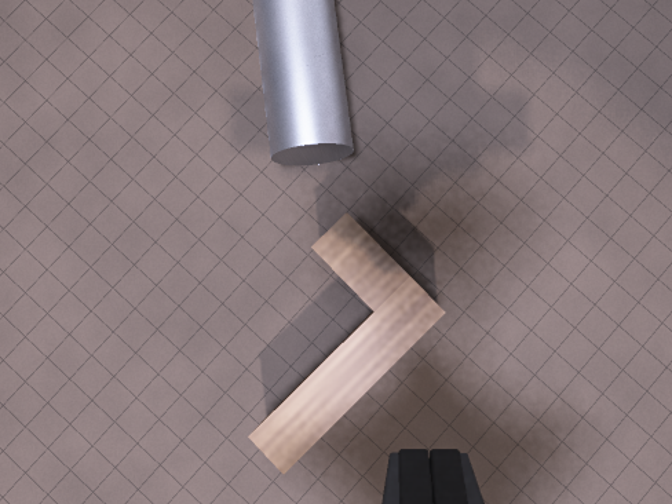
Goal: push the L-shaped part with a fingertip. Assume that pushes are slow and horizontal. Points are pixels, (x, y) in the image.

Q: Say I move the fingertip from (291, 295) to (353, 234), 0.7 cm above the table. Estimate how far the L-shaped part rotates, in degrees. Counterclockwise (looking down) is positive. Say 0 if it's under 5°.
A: -25
